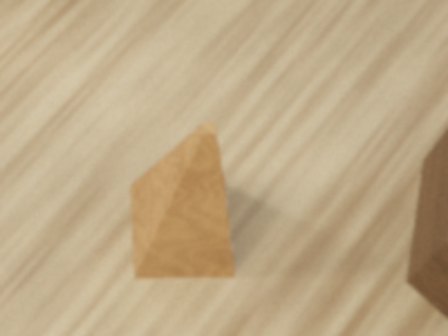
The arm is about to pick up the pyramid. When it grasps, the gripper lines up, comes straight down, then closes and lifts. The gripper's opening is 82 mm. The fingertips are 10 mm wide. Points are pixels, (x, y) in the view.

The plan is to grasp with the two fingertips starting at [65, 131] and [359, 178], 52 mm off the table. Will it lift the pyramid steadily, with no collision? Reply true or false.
true
